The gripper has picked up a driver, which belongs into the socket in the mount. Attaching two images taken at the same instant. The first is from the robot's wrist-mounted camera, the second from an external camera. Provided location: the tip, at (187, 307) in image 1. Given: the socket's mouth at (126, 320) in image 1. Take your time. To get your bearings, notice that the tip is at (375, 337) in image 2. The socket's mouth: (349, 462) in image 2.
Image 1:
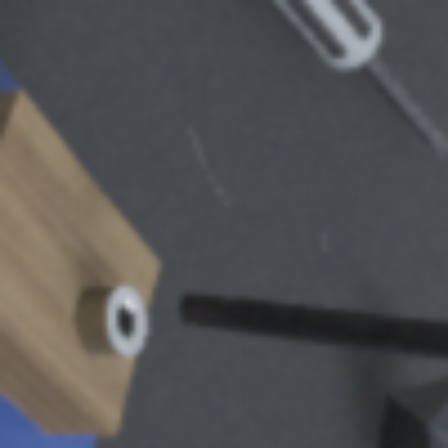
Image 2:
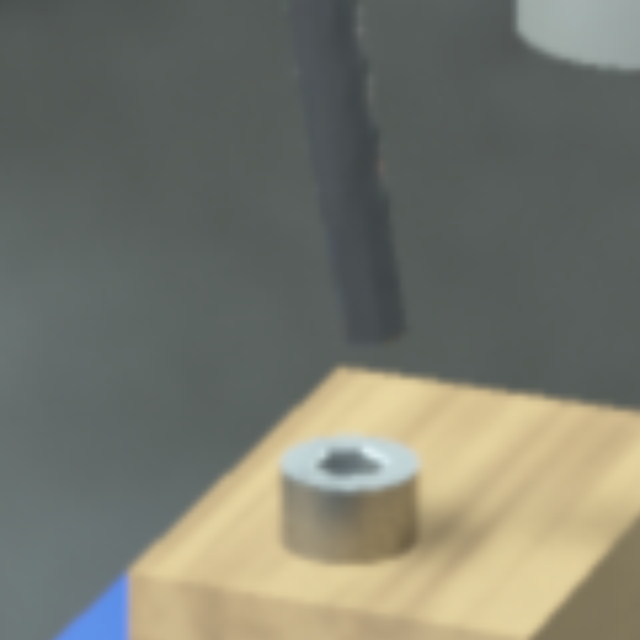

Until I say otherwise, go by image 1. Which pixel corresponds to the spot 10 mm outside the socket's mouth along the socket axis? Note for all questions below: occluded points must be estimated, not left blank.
(178, 319)
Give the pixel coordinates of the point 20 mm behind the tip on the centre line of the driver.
(290, 322)
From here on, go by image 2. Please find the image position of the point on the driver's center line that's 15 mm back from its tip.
(346, 157)
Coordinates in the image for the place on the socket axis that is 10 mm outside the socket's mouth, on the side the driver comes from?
(350, 346)
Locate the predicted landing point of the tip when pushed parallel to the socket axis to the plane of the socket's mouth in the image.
(373, 466)
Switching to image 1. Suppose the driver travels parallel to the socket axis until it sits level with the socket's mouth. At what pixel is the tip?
(130, 310)
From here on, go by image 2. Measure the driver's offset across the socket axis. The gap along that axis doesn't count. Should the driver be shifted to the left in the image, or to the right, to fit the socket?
It should be shifted to the left.
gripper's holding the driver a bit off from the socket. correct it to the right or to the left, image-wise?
to the left
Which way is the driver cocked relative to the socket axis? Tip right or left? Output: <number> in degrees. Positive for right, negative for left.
9
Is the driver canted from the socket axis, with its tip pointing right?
Yes
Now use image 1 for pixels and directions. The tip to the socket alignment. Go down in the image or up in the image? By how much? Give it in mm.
1.7 mm down
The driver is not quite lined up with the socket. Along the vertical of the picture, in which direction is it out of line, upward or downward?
Upward
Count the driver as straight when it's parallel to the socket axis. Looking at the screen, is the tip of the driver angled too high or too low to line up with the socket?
Too high
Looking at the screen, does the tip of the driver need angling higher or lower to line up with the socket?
Lower
